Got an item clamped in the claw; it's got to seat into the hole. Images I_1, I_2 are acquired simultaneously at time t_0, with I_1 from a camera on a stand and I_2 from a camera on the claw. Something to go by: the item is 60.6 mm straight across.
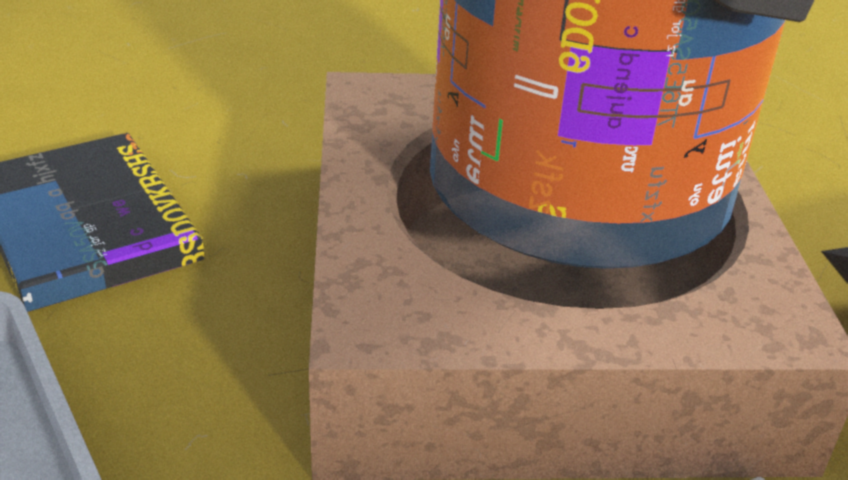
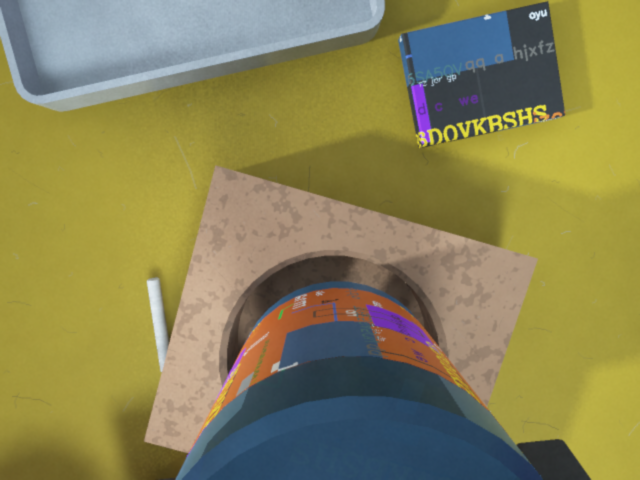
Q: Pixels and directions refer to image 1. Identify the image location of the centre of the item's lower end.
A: (579, 182)
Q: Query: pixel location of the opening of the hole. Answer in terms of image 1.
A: (565, 193)
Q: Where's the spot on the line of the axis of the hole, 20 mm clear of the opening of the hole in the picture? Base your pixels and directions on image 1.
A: (579, 105)
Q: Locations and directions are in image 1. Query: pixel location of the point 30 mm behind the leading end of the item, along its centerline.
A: (601, 46)
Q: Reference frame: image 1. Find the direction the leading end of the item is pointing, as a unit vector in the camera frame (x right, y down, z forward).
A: [-0.05, 0.80, 0.59]
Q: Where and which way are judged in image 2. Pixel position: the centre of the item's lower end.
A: (337, 375)
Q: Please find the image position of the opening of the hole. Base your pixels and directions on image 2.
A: (333, 363)
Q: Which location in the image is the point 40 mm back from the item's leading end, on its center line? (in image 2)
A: (345, 453)
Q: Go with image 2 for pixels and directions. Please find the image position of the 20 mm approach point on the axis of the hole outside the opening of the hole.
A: (336, 393)
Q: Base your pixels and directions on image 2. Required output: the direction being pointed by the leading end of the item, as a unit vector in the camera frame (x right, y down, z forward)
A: [0.00, -0.10, 0.99]
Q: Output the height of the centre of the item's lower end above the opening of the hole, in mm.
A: 1.3 mm
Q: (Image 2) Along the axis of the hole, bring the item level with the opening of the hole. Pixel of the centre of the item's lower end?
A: (337, 373)
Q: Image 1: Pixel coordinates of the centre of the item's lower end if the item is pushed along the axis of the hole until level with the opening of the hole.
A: (578, 187)
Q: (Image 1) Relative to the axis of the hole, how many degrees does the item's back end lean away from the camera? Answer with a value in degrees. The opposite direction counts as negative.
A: -0.2
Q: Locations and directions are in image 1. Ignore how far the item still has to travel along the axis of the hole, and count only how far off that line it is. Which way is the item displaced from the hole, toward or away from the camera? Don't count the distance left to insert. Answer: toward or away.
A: away
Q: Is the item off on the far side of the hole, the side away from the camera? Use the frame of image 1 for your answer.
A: Yes
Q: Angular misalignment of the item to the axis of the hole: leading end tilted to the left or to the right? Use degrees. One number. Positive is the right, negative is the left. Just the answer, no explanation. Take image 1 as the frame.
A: -0.2
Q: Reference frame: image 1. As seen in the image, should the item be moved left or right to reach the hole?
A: Left
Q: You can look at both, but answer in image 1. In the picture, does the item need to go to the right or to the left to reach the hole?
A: It needs to go to the left.
